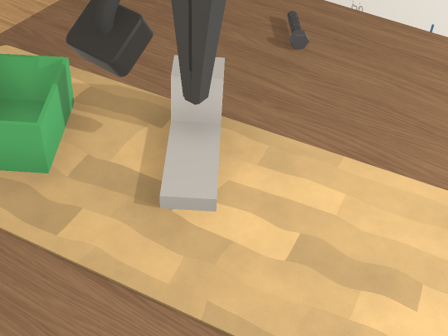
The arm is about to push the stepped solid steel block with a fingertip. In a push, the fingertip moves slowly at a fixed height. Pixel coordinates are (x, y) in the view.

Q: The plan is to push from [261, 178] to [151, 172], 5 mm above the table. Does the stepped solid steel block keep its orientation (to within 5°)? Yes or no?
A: No
